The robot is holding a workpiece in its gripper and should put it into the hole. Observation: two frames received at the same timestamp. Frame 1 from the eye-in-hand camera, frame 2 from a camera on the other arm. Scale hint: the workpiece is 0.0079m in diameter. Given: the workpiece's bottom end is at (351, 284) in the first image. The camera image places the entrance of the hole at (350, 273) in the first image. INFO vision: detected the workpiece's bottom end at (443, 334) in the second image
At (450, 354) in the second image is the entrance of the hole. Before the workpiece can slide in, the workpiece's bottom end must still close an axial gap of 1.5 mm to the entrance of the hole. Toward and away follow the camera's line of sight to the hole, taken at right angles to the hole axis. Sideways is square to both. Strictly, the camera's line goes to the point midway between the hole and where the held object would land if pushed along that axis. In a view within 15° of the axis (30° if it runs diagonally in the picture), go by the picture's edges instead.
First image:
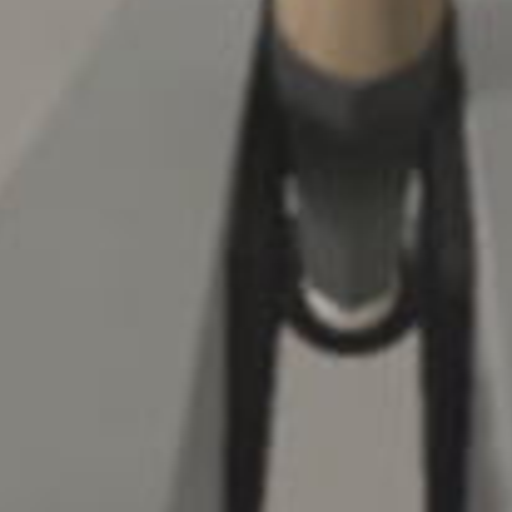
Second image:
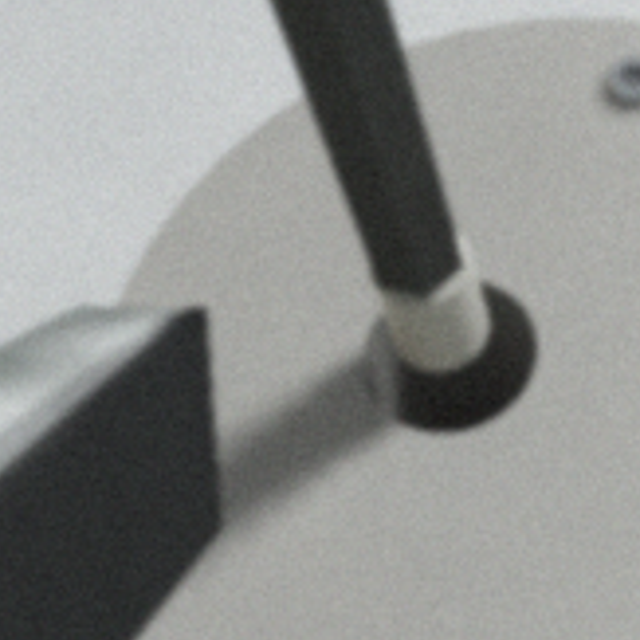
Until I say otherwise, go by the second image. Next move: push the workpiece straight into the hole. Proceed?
Yes. It's lined up and straight, so guide it straight in.
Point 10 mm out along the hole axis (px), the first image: (351, 261)
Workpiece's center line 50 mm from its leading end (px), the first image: (353, 208)
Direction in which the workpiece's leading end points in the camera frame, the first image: [0.02, 0.28, 0.96]
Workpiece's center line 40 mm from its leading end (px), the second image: (347, 48)
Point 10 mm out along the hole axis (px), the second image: (431, 296)
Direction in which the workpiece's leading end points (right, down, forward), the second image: [0.00, 0.51, 0.86]
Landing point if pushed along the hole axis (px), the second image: (446, 343)
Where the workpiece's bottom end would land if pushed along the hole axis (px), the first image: (351, 286)
